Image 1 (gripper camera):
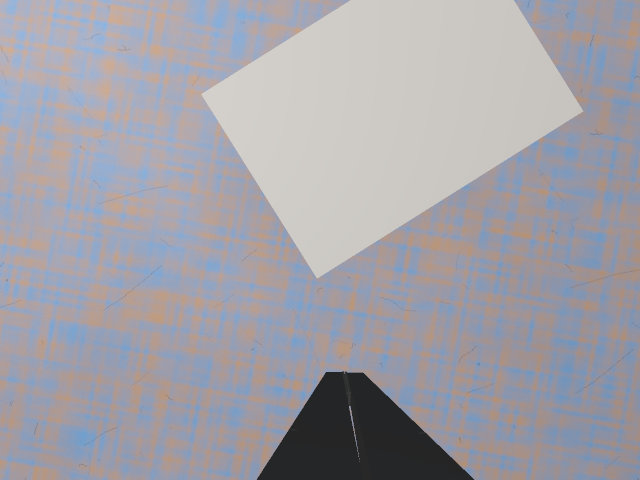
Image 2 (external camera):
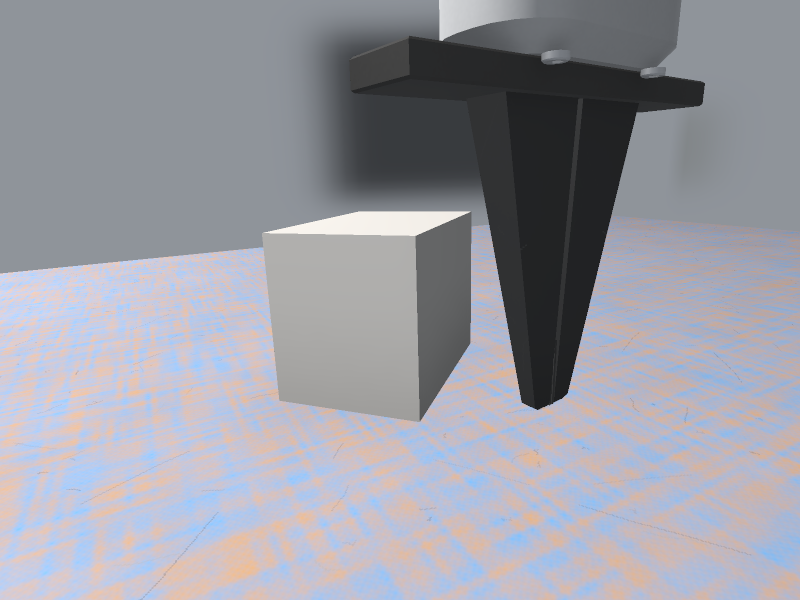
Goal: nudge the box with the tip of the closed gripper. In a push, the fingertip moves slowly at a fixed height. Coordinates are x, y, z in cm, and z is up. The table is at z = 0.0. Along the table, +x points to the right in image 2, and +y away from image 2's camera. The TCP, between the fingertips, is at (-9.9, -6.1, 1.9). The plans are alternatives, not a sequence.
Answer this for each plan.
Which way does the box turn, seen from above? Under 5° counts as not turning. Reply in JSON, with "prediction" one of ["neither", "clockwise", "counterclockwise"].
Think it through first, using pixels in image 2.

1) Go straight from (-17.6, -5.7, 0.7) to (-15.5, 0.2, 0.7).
Center of mass: (384, 297)
Path: (256, 443) to (353, 360)
Looking along the push, its line passes 0.9 cm left of the center of mass.
Pushing on the left turns it clockwise.
Answer: {"prediction": "clockwise"}

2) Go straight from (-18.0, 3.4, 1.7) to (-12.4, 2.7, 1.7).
Center of mass: (384, 297)
Path: (302, 314) to (428, 315)
Looking along the push, its line passes 2.0 cm left of the center of mass.
Pushing on the left turns it clockwise.
Answer: {"prediction": "clockwise"}

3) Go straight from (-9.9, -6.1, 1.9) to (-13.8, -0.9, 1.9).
Center of mass: (384, 297)
Path: (544, 401) to (397, 338)
Looking along the push, its line passes 0.7 cm left of the center of mass.
Pushing on the left turns it clockwise.
Answer: {"prediction": "clockwise"}
